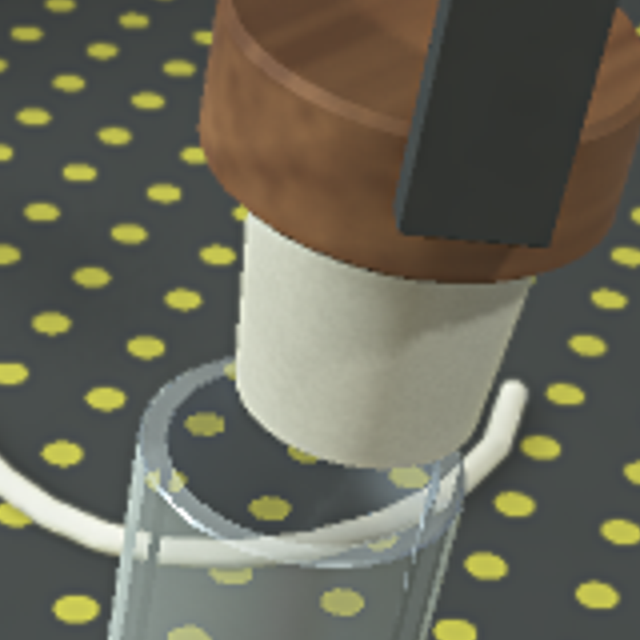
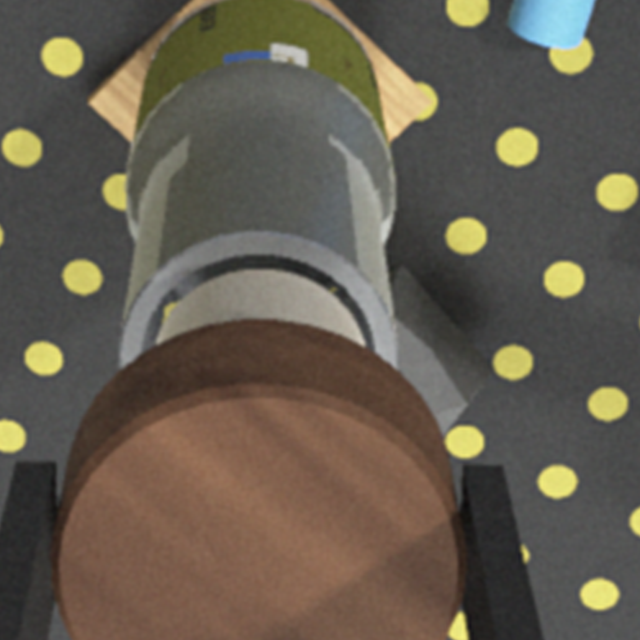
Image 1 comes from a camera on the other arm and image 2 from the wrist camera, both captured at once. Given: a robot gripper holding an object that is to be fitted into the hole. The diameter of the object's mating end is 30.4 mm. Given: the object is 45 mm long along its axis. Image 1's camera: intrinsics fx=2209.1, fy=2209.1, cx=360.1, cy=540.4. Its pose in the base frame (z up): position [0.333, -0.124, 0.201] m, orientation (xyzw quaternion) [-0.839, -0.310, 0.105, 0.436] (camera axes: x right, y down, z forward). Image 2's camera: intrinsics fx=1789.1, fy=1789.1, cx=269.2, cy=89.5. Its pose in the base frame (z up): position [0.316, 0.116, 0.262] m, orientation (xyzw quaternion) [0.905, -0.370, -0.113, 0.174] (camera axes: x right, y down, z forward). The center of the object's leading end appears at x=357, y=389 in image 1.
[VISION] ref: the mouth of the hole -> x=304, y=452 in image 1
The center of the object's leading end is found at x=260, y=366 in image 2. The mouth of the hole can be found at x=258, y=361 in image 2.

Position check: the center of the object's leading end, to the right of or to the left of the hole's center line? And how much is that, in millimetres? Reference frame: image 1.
right, 4.2 mm
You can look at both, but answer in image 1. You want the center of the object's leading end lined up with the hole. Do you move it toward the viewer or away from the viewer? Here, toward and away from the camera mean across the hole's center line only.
toward
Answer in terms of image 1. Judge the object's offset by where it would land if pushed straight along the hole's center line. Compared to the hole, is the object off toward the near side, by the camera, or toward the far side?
Toward the far side, 0.7 mm.
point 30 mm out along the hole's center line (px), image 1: x=352, y=226
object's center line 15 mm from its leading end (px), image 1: x=383, y=275
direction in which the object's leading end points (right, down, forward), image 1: [-0.18, 0.74, 0.64]
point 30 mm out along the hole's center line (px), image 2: x=257, y=484
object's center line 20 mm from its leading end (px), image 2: x=259, y=449
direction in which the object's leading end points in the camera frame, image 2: [0.00, -0.33, 0.94]
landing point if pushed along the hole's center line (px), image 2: x=260, y=332
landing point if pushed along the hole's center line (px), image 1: x=342, y=457
